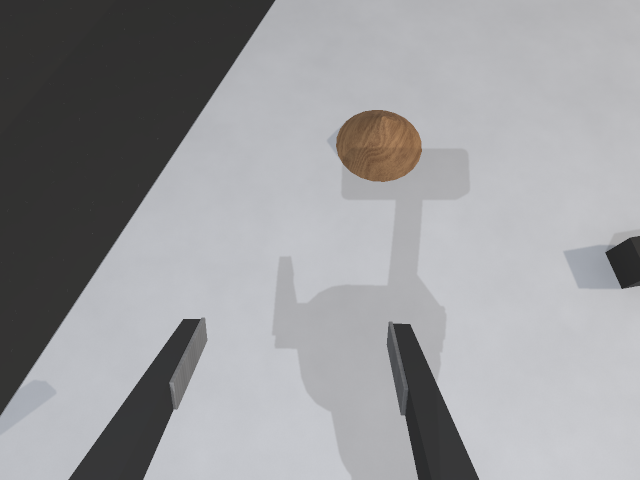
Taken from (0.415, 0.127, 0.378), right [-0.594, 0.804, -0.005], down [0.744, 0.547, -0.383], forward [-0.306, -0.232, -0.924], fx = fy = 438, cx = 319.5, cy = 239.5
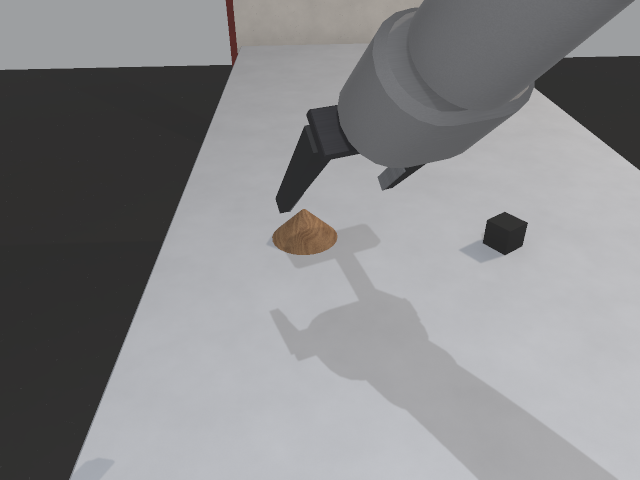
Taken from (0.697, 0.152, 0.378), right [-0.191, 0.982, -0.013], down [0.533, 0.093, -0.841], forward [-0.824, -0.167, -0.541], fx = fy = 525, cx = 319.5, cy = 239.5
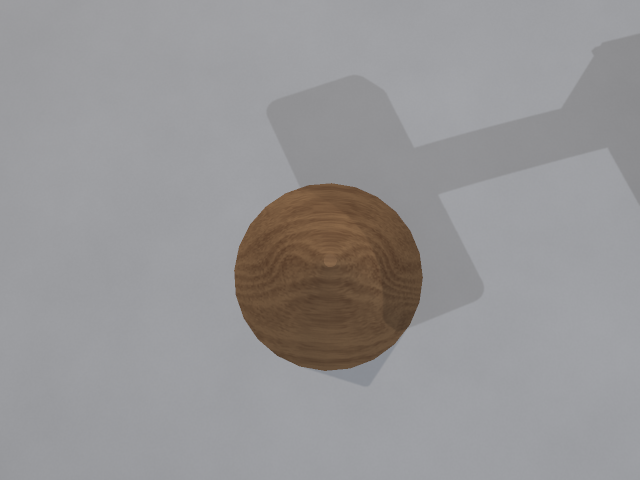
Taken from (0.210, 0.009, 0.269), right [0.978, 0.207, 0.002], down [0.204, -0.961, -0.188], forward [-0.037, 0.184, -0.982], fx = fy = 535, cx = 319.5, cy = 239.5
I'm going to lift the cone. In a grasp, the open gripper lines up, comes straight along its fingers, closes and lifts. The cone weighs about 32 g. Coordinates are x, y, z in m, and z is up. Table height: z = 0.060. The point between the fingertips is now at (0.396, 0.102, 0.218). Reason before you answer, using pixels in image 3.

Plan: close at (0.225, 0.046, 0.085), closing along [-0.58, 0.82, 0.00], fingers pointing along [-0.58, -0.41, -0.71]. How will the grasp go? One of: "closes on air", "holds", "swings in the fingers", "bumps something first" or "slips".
Open fingertips: (344, 161) and (422, 332)
Their height above the table: 0.025 m
Way in: clear.
Between the pads: nothing. They close 0.005 m short of it.
Answer: closes on air
